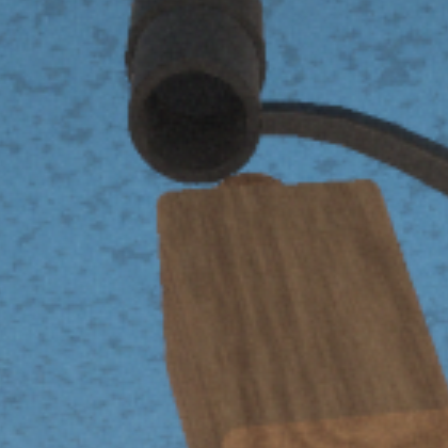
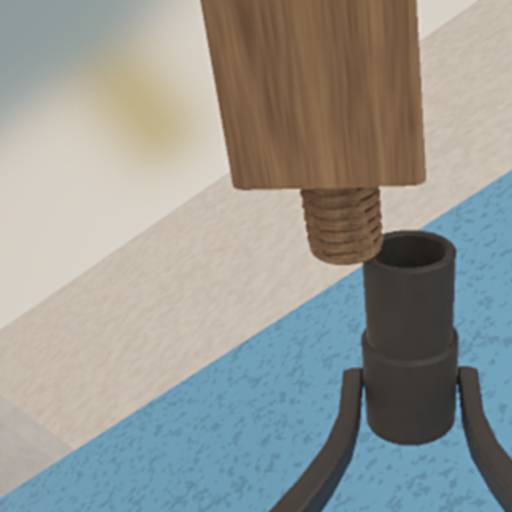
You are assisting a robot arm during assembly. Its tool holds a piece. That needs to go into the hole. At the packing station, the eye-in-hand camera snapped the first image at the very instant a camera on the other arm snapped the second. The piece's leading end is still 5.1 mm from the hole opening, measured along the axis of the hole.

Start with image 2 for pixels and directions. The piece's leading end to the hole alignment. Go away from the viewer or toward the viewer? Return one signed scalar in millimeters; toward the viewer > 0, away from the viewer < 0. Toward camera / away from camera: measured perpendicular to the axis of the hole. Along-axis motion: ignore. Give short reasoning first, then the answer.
Image 2: tip at x=346, y=245, hole at x=408, y=249
Image 1: tip at x=248, y=213, hole at x=195, y=124
Let g be the gap along the axis, d the offset away from image 2's camera, and s the offset to the right in image 2
s ≈ -13.5 mm
In image 2 it looks 0.9 mm out along the axis: 0.9 g + 0.44 d + 0.02 s = 0.9
In image 1 it looks 9.1 mm across the axis (right is positive): -0.99 d - 0.11 s = 9.1
Solving: g = 5.1 mm, d = -7.7 mm
=> -7.7
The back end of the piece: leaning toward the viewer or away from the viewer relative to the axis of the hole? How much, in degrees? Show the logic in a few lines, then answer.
If it were straight, the piece would be seen about 64° from end-on
It's seen about 57° from end-on
Its back end leans 64 - 57 = 7° toward the viewer, so its tip points away from the viewer
=> toward, 7°
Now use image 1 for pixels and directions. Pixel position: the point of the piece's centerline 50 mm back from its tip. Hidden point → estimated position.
x=303, y=392
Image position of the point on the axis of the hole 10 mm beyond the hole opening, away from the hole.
x=194, y=152
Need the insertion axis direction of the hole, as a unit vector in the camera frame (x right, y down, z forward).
[-0.09, -0.66, 0.75]
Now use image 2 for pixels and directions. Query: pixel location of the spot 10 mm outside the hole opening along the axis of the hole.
x=408, y=206
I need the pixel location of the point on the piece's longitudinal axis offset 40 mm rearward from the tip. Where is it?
x=323, y=37
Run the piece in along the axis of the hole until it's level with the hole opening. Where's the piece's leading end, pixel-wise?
x=348, y=267
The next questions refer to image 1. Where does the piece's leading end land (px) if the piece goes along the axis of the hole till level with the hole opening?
x=247, y=199
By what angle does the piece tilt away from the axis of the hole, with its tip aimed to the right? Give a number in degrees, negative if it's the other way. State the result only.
-7
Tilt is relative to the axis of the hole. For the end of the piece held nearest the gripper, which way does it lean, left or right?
right
